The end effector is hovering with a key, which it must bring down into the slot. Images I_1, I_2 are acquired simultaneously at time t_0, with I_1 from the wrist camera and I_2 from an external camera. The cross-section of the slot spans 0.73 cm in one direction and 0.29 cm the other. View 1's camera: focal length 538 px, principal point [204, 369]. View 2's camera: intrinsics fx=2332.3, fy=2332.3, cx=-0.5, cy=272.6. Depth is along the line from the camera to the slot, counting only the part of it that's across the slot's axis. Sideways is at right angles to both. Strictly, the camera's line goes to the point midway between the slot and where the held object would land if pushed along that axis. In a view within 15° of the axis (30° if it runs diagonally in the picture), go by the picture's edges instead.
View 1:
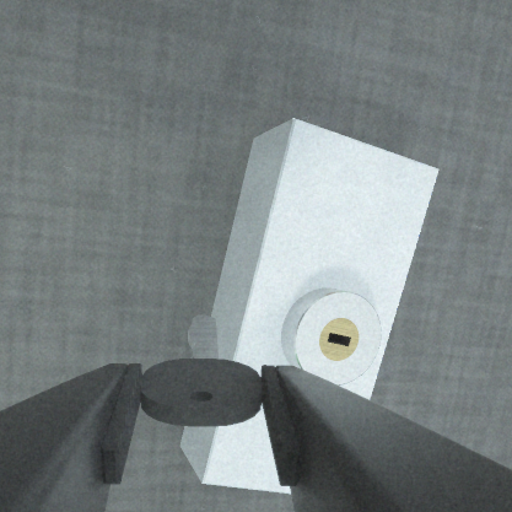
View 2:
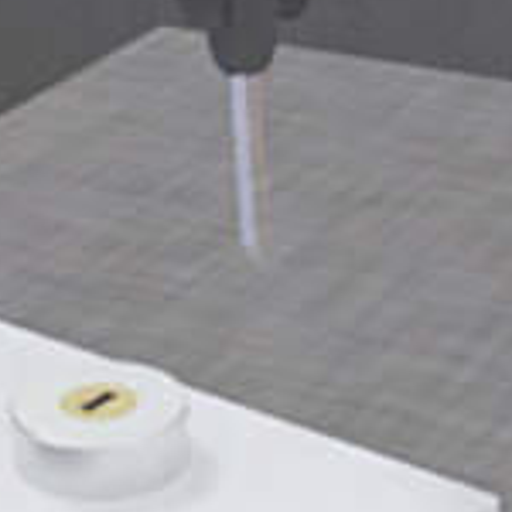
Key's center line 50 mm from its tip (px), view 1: [201, 408]
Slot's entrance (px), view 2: [98, 402]
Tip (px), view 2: [258, 258]
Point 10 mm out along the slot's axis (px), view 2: [95, 346]
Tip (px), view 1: [202, 319]
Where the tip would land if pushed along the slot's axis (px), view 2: [259, 299]
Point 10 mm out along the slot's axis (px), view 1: [356, 346]
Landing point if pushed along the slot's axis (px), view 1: [194, 315]
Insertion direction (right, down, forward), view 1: [-0.26, -0.23, 0.94]
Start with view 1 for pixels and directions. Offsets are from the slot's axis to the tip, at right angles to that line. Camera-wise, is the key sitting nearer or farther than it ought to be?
nearer
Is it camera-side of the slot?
Yes.
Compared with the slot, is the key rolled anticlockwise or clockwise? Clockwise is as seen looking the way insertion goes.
Anticlockwise
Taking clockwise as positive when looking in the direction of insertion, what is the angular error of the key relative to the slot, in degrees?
-14.4°
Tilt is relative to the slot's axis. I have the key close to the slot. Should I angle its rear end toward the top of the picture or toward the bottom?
Top
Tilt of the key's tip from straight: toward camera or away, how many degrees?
Away, 9.9°
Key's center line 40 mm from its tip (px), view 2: [242, 22]
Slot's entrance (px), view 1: [339, 339]
